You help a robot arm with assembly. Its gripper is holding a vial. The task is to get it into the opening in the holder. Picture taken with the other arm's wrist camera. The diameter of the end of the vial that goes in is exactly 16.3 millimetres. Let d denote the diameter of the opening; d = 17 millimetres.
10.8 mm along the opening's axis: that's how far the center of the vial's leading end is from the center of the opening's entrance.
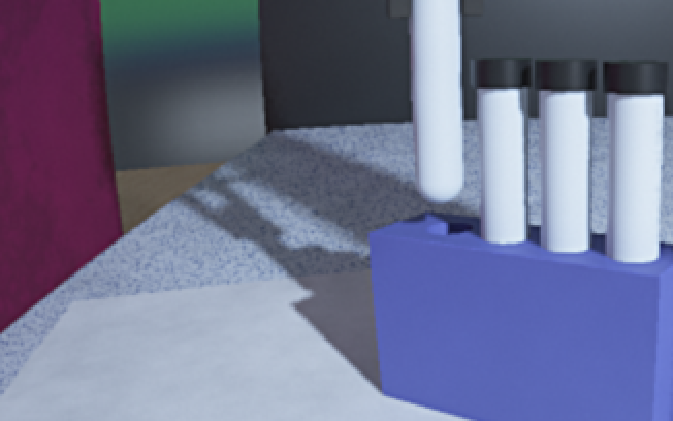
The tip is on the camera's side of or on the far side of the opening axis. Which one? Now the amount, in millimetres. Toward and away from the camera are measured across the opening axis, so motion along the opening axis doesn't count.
Hard to tell from this view: probably between 14.0 mm to the camera's side and 1.0 mm to the camera's side. A closer look or another angle would help.
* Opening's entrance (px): [449, 228]
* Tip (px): [440, 202]
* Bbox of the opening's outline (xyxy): [425, 222, 473, 234]
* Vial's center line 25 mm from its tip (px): [437, 130]
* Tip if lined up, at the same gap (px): [448, 198]
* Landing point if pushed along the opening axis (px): [441, 232]
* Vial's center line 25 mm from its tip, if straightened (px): [437, 130]
